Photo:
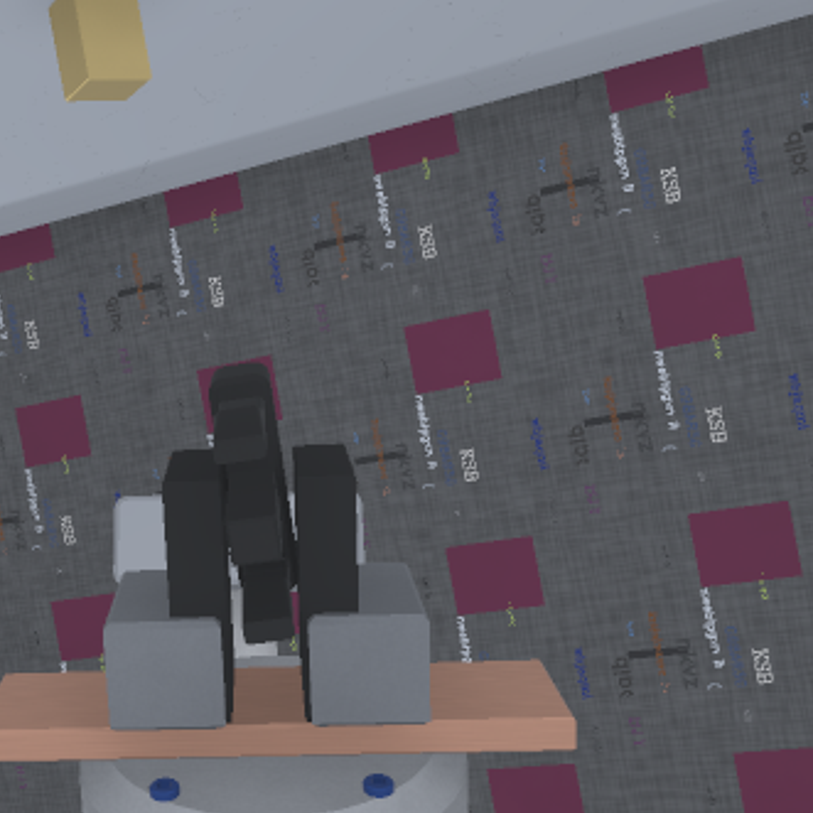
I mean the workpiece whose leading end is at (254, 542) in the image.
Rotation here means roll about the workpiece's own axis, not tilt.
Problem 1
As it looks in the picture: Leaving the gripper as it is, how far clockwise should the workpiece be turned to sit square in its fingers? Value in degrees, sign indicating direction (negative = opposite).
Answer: 6.2

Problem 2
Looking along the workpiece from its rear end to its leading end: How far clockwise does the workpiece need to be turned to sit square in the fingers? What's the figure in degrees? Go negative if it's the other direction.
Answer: -6.2
